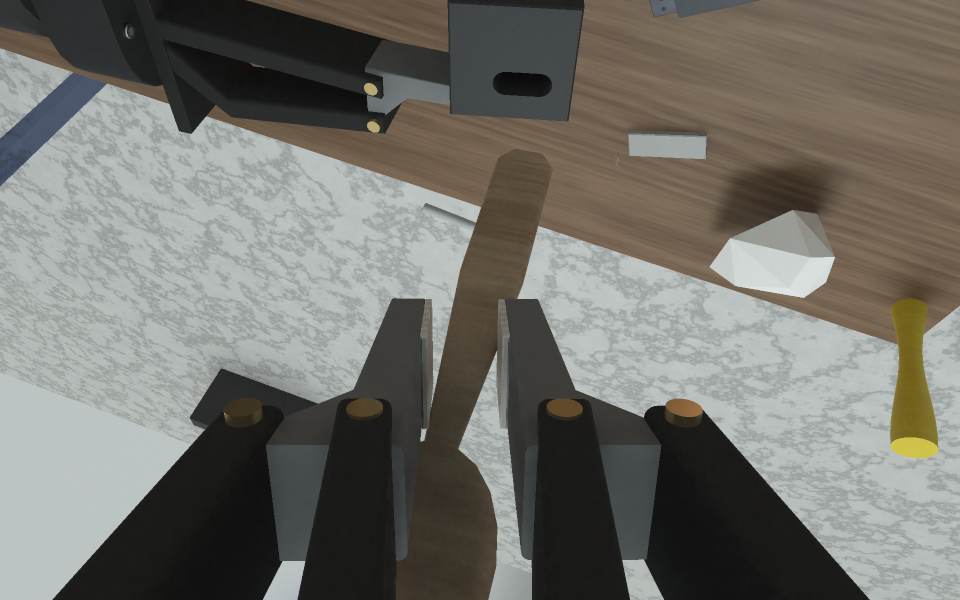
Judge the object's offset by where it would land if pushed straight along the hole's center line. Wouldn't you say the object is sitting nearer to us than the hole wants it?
Yes
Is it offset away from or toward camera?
Toward
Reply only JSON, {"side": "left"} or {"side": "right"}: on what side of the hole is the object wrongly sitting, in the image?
{"side": "right"}
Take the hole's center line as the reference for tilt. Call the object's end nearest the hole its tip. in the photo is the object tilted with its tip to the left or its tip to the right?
right
